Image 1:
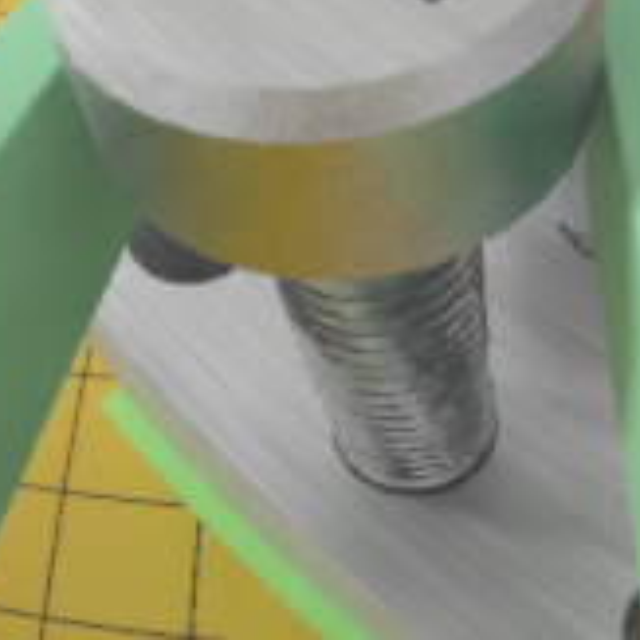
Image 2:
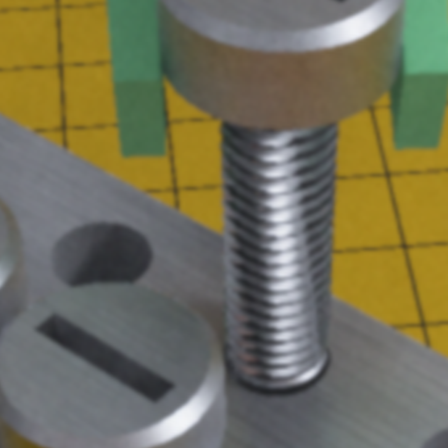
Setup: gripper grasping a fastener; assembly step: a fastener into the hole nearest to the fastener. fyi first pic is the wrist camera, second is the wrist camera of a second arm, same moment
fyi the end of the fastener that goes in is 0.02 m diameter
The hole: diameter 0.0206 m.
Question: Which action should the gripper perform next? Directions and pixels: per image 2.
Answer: It's lined up and straight, so slide it straight in.
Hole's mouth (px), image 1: (414, 424)
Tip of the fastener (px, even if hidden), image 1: (413, 421)
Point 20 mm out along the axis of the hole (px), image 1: (400, 358)
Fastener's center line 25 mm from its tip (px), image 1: (393, 333)
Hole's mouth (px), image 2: (276, 356)
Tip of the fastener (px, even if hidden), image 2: (276, 351)
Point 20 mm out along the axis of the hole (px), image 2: (276, 279)
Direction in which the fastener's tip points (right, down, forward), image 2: [-0.02, 0.62, 0.78]
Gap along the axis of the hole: 1 mm
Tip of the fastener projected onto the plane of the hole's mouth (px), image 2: (276, 356)
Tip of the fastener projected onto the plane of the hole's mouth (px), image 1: (414, 425)
